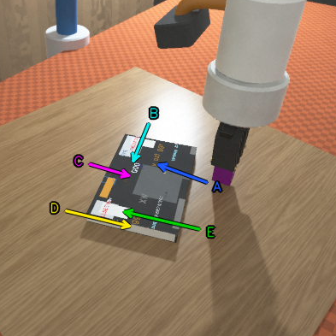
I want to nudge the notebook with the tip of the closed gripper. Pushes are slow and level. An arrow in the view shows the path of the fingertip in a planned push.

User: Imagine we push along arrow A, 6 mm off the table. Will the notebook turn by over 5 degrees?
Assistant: Yes
